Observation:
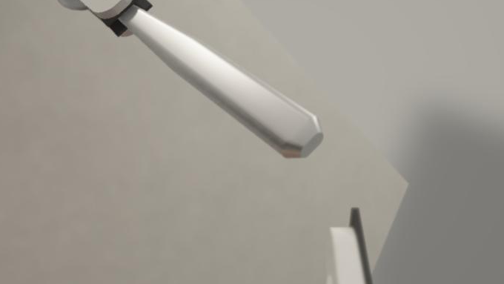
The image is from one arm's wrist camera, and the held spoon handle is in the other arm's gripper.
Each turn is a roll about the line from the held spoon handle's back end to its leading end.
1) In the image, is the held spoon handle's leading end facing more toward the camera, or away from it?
toward
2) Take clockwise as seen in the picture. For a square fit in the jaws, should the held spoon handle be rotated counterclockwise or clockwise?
counterclockwise
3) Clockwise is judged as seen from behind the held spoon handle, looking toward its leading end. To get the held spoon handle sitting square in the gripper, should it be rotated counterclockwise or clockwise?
clockwise
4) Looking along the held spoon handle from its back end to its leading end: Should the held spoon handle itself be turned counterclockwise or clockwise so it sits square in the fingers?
clockwise
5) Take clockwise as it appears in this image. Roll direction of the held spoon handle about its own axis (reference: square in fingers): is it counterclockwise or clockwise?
clockwise
